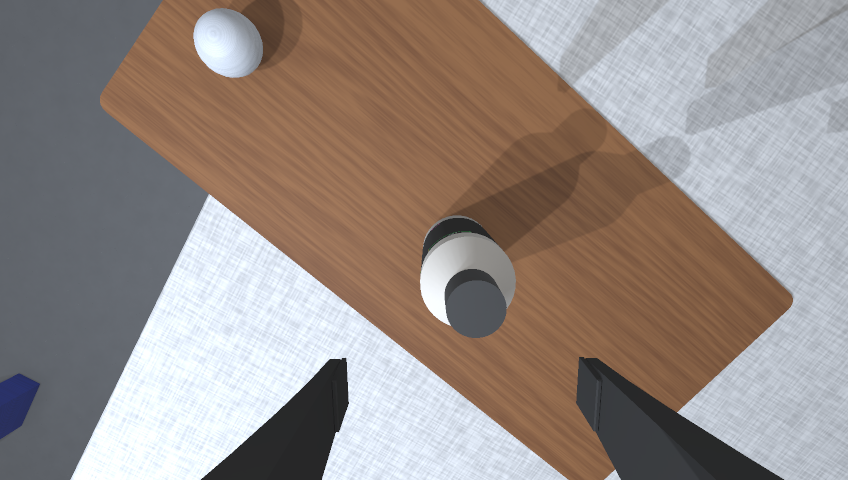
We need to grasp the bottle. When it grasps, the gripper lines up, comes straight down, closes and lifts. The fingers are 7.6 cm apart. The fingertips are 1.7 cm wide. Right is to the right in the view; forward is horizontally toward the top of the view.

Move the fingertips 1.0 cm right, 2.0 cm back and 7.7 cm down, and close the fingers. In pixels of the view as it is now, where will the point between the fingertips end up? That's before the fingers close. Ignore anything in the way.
(469, 338)

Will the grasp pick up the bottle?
No

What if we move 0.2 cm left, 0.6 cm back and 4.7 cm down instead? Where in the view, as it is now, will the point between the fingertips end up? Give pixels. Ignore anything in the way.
(449, 338)

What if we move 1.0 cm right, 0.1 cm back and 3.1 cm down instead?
(480, 343)

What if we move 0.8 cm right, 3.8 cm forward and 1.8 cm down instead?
(481, 257)

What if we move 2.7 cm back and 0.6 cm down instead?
(459, 441)

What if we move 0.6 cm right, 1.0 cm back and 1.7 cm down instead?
(473, 380)

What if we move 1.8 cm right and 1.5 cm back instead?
(516, 421)

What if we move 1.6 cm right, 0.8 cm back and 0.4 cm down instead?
(508, 396)

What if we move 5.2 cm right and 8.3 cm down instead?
(548, 299)
